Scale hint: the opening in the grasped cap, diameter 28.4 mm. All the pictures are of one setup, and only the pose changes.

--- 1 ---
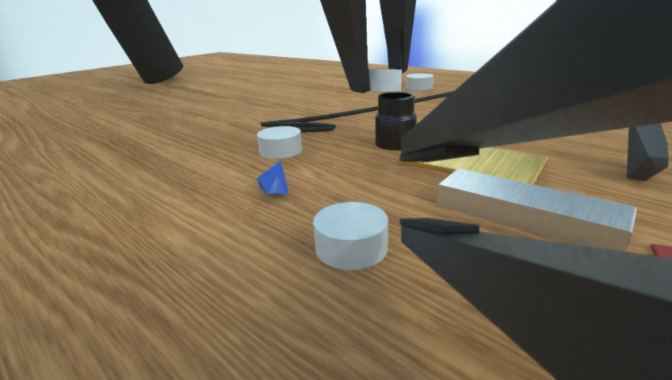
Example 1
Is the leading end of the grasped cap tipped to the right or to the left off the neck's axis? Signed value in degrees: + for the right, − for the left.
-2

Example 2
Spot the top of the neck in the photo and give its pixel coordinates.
(396, 95)

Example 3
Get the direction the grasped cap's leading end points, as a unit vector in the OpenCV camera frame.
[0.00, 0.96, 0.27]

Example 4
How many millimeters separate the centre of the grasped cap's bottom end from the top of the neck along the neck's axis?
3.1 mm

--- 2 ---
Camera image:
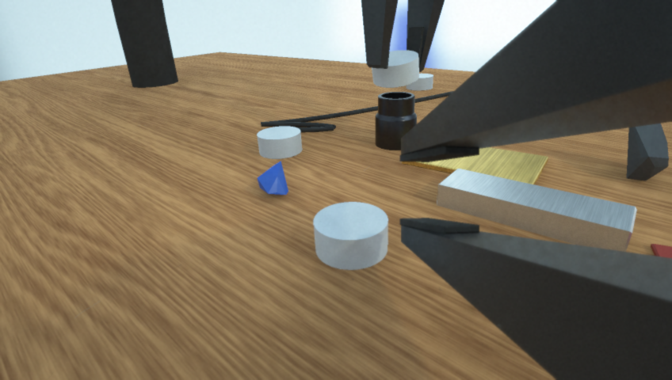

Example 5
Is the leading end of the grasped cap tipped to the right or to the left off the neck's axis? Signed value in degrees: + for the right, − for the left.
5

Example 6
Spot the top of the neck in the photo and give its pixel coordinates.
(396, 95)

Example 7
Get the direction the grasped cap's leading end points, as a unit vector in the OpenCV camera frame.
[0.16, 0.80, 0.57]

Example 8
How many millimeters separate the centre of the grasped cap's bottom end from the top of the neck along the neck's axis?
12.4 mm

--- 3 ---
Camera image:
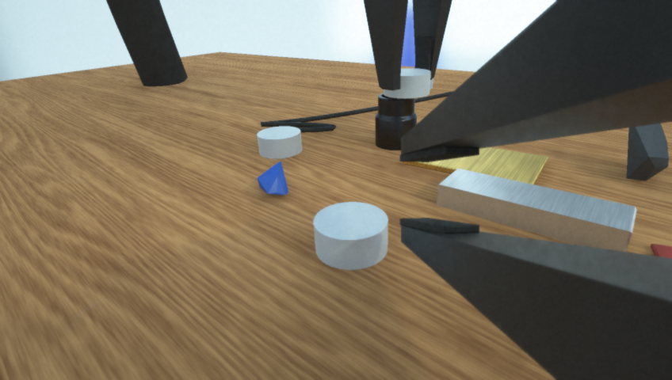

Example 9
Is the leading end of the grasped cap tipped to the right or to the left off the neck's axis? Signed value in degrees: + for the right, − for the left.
0

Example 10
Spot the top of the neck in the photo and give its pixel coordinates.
(396, 95)

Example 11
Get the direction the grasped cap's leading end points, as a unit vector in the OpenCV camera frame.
[0.05, 0.90, 0.44]

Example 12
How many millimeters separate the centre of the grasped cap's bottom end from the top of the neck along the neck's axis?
2.4 mm

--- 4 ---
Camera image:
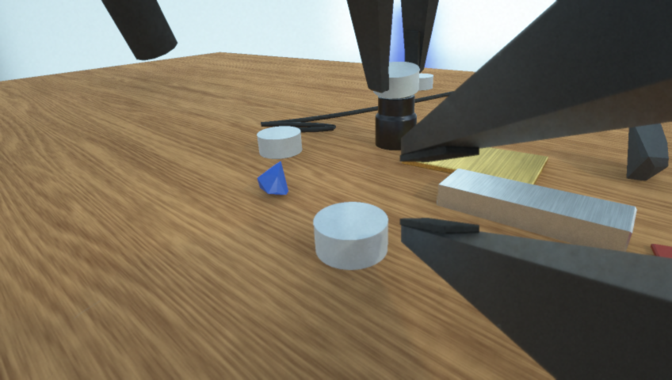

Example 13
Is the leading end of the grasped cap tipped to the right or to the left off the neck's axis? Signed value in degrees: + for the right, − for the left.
1

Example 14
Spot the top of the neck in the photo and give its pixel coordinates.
(396, 95)

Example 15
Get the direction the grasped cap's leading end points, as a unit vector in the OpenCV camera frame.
[0.09, 0.80, 0.59]

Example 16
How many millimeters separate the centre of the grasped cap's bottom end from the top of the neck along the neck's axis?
4.6 mm

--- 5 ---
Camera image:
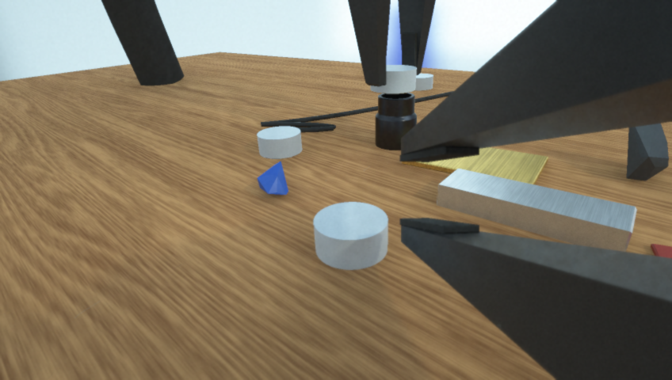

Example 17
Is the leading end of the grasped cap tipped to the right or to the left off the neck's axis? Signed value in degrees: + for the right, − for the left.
-1

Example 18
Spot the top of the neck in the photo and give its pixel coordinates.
(396, 95)

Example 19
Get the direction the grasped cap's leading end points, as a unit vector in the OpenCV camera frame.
[0.03, 0.90, 0.43]

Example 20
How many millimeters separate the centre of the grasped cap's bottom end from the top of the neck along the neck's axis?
4.5 mm

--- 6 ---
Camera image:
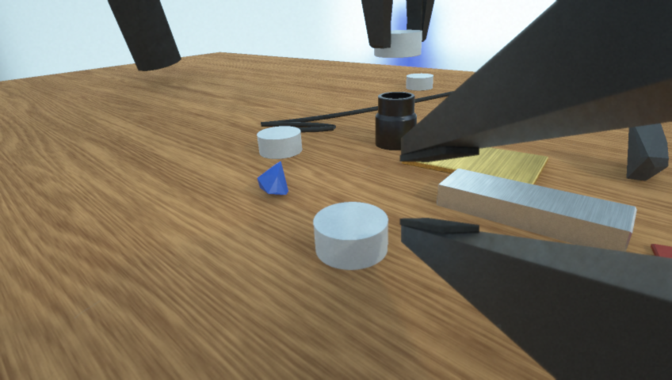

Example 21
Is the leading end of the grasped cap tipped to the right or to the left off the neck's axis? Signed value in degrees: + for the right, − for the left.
0

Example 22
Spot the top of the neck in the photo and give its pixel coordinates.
(396, 95)

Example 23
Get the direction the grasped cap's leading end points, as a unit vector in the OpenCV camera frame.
[0.05, 0.90, 0.44]

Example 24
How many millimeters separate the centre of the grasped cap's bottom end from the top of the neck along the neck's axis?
28.5 mm

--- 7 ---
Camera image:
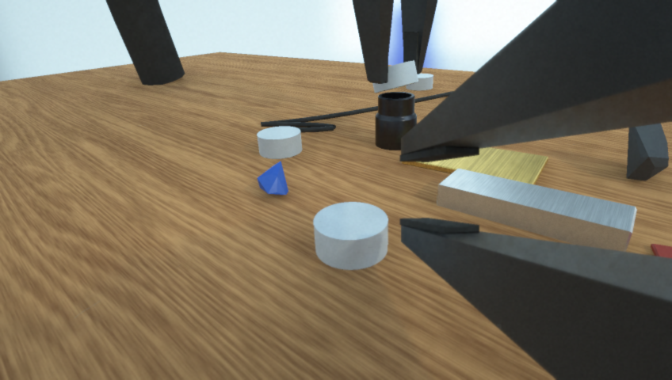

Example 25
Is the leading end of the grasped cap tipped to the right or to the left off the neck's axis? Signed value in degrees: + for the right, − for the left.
13

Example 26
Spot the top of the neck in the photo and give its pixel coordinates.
(396, 95)

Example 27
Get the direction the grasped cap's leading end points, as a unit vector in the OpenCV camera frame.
[0.24, 0.95, 0.20]

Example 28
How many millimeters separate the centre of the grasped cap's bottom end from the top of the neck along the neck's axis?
5.1 mm

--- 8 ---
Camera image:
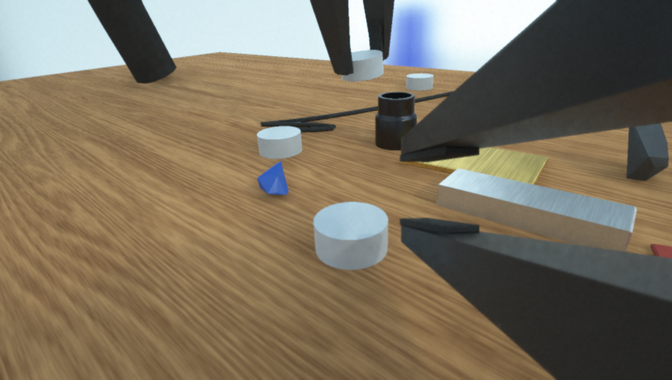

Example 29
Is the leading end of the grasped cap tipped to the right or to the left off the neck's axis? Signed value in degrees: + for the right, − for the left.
5

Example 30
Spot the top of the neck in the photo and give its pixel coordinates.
(396, 95)

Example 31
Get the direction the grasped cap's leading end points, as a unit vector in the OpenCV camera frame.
[0.14, 0.85, 0.51]

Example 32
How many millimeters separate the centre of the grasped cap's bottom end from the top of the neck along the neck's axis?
12.1 mm
